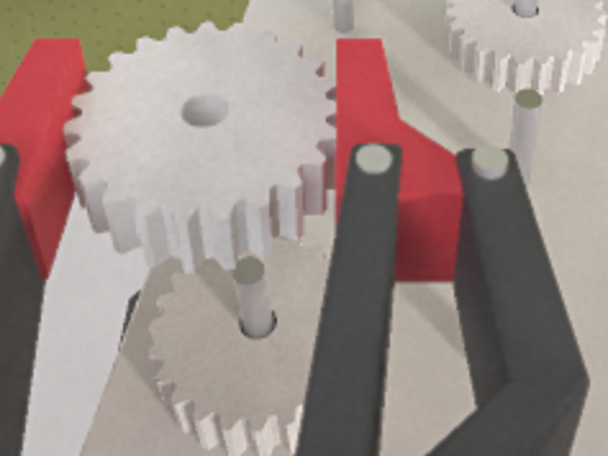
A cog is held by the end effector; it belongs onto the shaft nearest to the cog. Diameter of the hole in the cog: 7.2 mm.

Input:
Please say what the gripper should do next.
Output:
Tilt the cog's rear end 3° left, pivoting on its leading end. Move the cog 2.6 mm right and 1.0 mm towards the camera. Then guide it straight on.
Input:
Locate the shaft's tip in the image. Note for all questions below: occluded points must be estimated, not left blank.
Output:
(248, 270)
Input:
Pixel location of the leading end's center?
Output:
(211, 160)
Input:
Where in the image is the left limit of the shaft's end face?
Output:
(232, 274)
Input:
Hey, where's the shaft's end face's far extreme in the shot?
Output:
(245, 257)
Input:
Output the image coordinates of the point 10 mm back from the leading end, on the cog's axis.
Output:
(205, 115)
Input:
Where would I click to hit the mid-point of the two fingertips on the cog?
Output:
(213, 82)
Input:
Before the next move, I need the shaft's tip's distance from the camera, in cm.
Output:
17.2 cm
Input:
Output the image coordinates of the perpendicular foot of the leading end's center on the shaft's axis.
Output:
(228, 161)
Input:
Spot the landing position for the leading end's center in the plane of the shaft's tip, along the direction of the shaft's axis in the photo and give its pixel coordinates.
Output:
(233, 269)
